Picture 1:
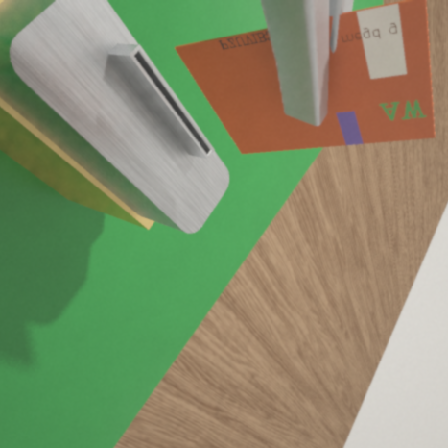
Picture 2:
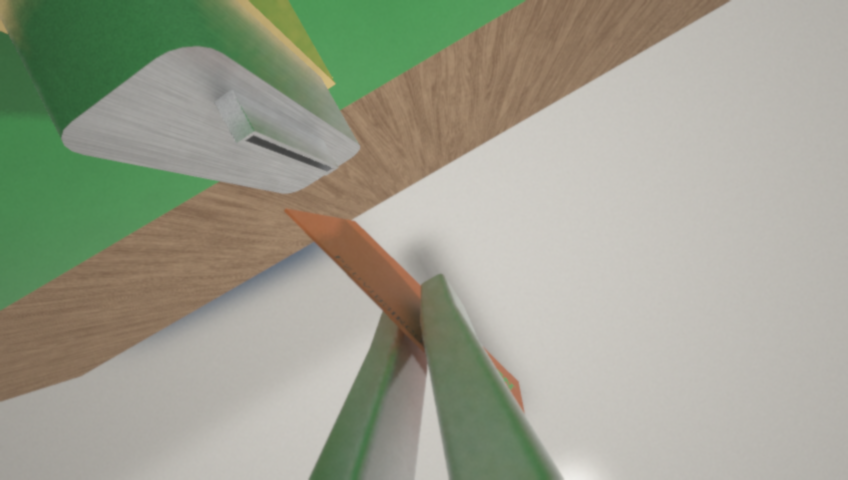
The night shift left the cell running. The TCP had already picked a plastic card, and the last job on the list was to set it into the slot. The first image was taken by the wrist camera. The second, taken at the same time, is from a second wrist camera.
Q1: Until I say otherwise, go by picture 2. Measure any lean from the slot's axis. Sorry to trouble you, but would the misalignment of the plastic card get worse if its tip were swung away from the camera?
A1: Yes
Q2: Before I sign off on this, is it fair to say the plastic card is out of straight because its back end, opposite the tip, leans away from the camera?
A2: No
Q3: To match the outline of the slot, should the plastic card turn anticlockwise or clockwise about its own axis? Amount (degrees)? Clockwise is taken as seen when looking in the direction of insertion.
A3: 1 degree anticlockwise
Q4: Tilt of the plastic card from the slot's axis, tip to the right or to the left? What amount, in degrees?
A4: 15 degrees left
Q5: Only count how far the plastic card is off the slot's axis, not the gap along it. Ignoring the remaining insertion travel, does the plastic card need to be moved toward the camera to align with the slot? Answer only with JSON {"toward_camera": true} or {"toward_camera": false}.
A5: {"toward_camera": false}
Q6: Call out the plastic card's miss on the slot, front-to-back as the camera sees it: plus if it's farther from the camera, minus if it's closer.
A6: -3.9 mm
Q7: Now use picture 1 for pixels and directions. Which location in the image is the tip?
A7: [212, 107]
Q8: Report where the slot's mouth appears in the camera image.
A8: [178, 109]
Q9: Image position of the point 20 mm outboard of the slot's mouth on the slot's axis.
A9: [211, 114]
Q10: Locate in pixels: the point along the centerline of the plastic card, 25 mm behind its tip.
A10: [267, 100]
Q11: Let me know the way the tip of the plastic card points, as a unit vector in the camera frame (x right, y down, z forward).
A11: [-0.94, 0.01, 0.34]
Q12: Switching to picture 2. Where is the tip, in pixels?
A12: [326, 216]
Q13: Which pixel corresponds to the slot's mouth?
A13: [298, 158]
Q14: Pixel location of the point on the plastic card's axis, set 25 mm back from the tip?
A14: [380, 270]
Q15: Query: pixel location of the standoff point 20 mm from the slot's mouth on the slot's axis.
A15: [326, 209]
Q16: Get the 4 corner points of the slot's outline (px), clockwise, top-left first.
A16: [244, 141], [253, 136], [333, 169], [327, 172]
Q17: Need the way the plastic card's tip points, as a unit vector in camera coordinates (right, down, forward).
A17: [-0.71, -0.69, 0.13]
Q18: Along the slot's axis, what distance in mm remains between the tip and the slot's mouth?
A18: 23.2 mm
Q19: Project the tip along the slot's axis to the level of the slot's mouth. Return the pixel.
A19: [292, 155]
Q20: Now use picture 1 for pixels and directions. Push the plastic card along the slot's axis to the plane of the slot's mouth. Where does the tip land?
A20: [173, 101]
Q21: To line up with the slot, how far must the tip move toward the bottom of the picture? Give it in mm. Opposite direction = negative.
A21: 2.9
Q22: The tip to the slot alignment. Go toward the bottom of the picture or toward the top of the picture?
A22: Down
